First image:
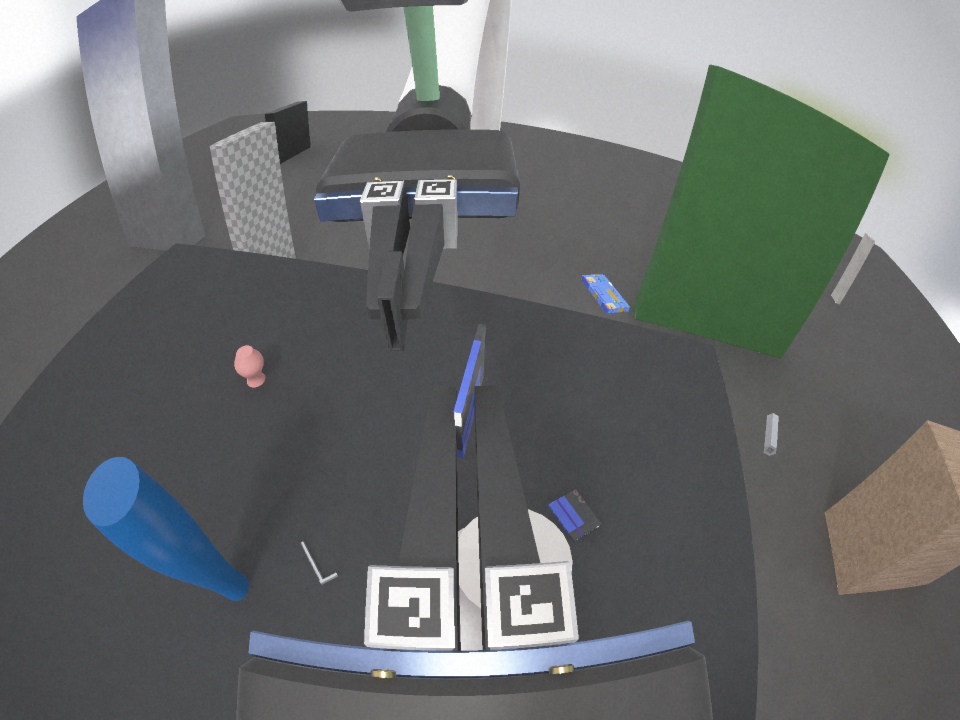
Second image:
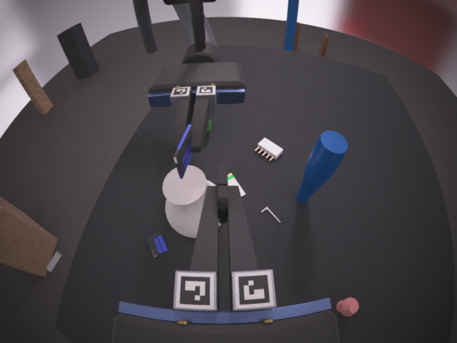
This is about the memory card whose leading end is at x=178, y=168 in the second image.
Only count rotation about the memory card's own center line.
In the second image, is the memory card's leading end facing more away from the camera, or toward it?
Toward
